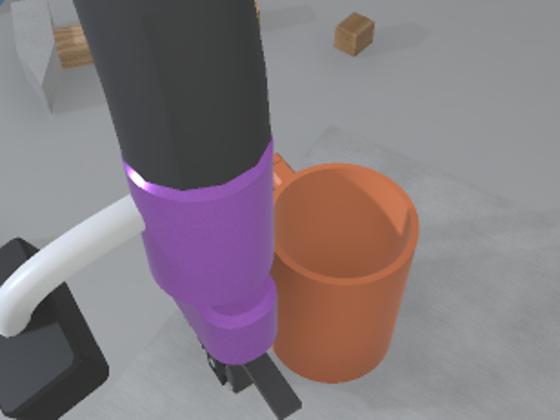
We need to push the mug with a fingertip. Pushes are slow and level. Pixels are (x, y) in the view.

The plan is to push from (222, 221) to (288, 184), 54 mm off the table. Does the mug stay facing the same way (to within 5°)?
No.
